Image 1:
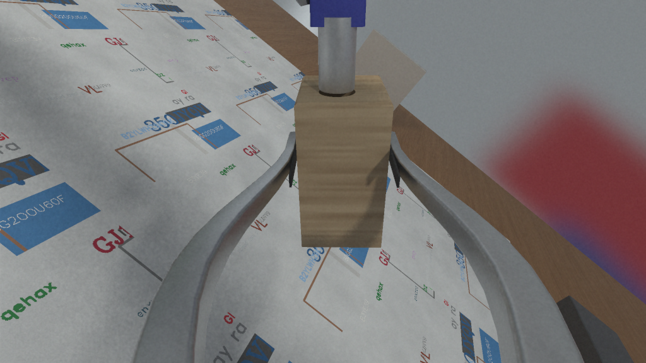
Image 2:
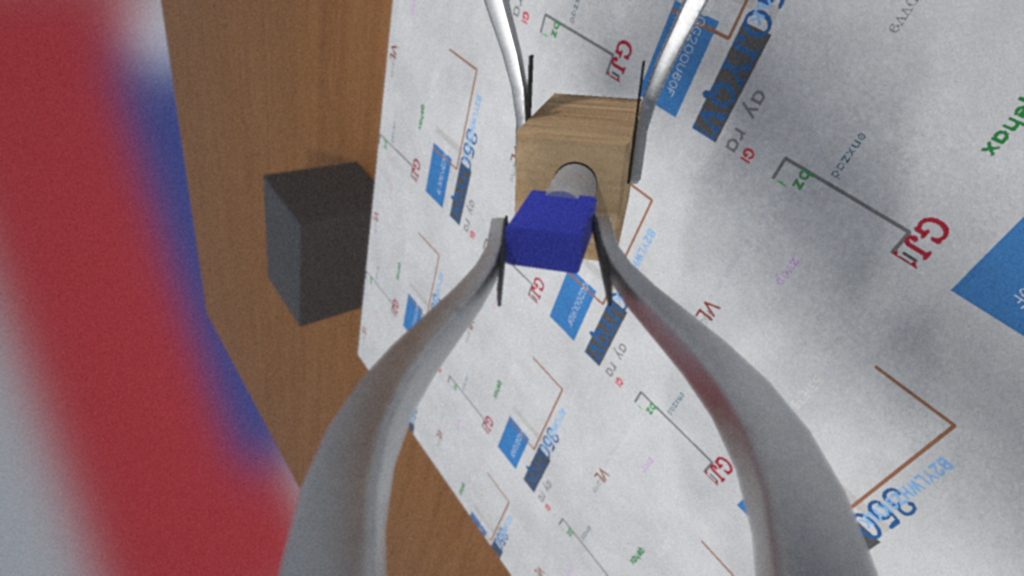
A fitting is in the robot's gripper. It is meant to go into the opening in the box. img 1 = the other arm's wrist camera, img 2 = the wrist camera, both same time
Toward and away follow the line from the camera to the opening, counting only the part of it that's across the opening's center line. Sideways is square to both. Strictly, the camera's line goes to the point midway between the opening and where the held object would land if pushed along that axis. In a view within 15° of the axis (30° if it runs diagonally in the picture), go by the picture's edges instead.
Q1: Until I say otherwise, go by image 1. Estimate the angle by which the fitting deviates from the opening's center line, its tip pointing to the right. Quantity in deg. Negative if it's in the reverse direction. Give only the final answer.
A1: 0
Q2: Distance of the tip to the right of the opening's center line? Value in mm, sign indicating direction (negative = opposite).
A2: 0
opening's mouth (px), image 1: (337, 91)
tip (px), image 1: (336, 89)
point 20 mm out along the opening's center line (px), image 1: (337, 36)
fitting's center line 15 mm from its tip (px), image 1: (337, 48)
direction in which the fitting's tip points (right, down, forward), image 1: [0.01, 0.86, 0.50]
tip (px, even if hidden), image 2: (575, 184)
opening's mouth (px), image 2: (575, 183)
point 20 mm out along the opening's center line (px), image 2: (564, 205)
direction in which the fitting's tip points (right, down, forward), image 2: [0.26, -0.48, 0.84]
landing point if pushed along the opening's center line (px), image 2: (575, 183)
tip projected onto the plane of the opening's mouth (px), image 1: (336, 91)
